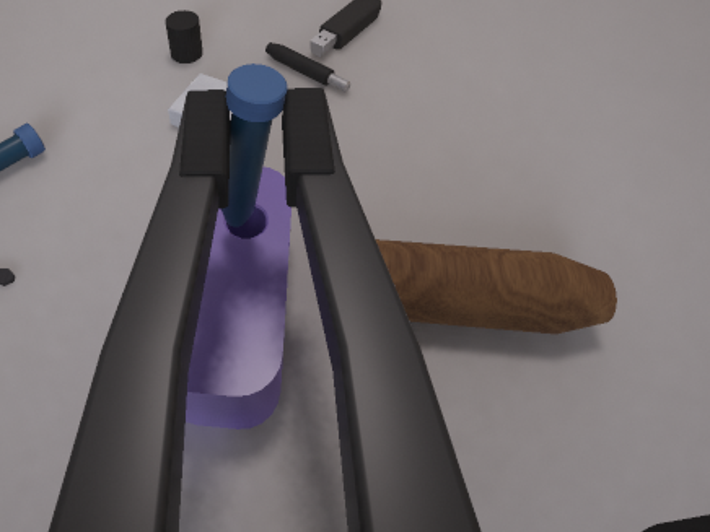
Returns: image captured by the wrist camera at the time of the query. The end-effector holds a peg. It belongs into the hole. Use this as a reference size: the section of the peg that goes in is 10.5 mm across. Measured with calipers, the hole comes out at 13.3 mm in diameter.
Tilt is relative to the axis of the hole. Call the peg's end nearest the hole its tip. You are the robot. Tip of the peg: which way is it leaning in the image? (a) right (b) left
b
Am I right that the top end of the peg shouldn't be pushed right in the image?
Yes
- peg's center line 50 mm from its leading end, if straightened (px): (226, 101)
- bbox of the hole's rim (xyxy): [226, 203, 266, 237]
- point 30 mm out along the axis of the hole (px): (243, 161)
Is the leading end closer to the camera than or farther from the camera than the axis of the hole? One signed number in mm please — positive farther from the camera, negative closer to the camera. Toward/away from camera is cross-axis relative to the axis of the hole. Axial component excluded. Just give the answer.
-5
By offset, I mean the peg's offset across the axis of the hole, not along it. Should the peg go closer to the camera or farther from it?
Farther
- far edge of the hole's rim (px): (245, 203)
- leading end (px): (235, 217)
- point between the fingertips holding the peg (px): (255, 108)
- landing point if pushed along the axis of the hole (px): (236, 232)
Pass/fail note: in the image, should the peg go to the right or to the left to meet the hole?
To the right
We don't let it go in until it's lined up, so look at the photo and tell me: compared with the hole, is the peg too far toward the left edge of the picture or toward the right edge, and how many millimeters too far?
Toward the left edge, 3 mm
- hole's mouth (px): (246, 220)
